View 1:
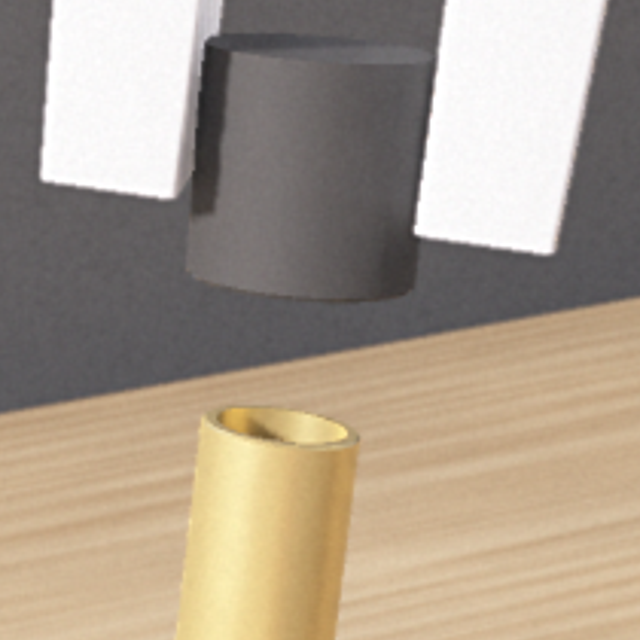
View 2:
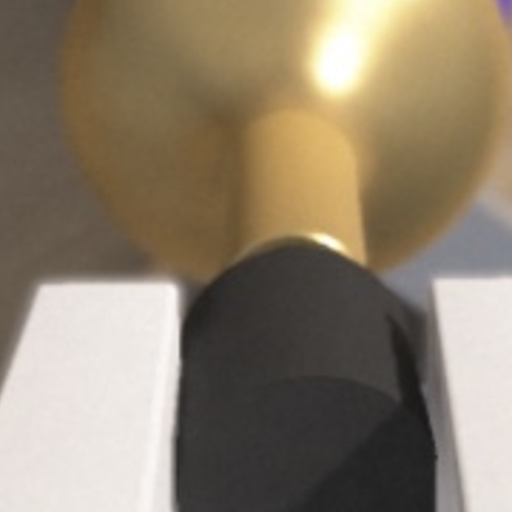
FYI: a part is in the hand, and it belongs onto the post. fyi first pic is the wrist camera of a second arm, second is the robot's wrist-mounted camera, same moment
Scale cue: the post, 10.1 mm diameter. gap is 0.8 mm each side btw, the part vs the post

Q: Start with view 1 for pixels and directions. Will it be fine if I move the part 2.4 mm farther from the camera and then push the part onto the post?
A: Not yet. Swing the part's rear end 2 degrees right, pivoting on its leading end. Then make that move, and slide it straight on.
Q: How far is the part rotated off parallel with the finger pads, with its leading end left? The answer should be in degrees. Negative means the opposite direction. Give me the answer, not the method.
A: -3
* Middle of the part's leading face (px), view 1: (300, 279)
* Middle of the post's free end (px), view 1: (281, 425)
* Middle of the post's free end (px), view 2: (293, 301)
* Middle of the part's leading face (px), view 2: (293, 349)
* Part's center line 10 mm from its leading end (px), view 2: (304, 444)
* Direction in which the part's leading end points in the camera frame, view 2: [-0.08, -0.30, 0.95]
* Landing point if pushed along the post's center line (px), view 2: (291, 269)
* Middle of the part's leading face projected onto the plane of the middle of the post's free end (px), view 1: (281, 434)
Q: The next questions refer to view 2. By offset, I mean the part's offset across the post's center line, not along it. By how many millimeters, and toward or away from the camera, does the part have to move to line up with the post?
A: 2.4 mm away from the camera.
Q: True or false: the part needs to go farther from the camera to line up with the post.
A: True
